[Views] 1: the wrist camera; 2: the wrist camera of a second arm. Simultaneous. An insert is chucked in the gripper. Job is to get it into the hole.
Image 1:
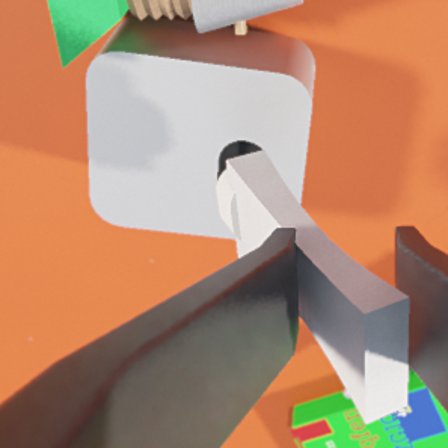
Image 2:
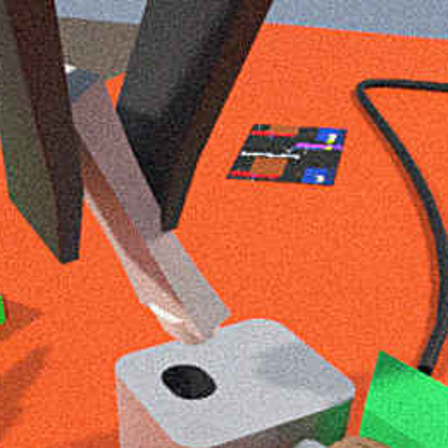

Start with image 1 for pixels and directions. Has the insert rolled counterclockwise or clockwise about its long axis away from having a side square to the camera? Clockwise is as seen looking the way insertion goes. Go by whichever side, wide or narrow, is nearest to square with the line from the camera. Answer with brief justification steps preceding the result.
Across its tip, its midline runs from [217, 200] to [262, 187]
Square to the camera, that would run from [222, 209] to [259, 178]
So it's rolled about 29° clockwise
=> Clockwise
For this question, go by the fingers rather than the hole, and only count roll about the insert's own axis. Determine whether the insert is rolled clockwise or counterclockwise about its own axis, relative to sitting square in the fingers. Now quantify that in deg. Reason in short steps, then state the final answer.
Across its tip, its midline runs from [217, 200] to [262, 187]
Square in the fingers, that would run from [217, 200] to [262, 187]
So it's rolled about 0°
=> 0°
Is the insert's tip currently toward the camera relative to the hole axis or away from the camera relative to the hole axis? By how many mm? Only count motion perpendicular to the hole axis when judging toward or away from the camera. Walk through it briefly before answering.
Image 1: tip at [240, 193], hole at [243, 172]
Image 2: tip at [193, 323], hole at [188, 381]
Let g be the gap along the axis, d the offset away from image 1's camera, and s the offset to the right in image 1
s ≈ 0.6 mm
In image 1 it looks 5.2 mm out along the axis: 0.47 g + 0.88 d = 5.2
In image 2 it looks 14.3 mm out along the axis: 0.83 g + 0.52 d - 0.2 s = 14.3
Solving: g = 20.5 mm, d = -5.1 mm
=> Toward, 5.1 mm
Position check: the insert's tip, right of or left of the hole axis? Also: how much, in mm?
Right, 0.6 mm
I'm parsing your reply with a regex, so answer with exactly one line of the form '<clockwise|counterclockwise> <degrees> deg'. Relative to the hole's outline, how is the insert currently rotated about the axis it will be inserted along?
counterclockwise 10 deg
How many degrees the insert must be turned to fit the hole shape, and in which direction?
10° clockwise
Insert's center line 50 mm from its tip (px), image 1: [339, 308]
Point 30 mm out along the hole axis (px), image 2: [188, 279]
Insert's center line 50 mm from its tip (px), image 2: [95, 161]
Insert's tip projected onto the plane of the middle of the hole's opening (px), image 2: [193, 391]
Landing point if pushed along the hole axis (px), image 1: [248, 155]
